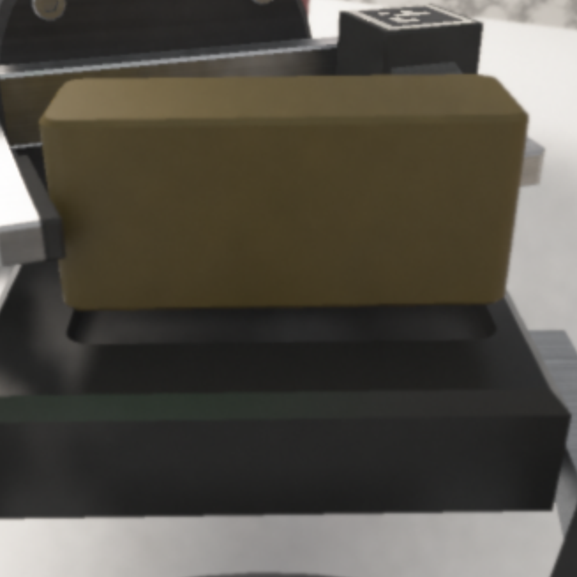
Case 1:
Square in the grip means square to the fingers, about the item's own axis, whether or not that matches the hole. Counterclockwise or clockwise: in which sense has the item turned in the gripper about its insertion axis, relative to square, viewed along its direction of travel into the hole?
Clockwise
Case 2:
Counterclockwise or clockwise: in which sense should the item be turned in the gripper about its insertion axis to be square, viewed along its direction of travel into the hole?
Counterclockwise
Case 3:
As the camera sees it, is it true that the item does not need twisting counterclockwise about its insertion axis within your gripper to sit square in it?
No
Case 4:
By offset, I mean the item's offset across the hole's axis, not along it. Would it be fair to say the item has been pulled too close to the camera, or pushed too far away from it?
pulled
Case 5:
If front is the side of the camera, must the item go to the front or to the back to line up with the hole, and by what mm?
To the back, 2 mm.
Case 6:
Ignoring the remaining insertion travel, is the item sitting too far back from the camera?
No.
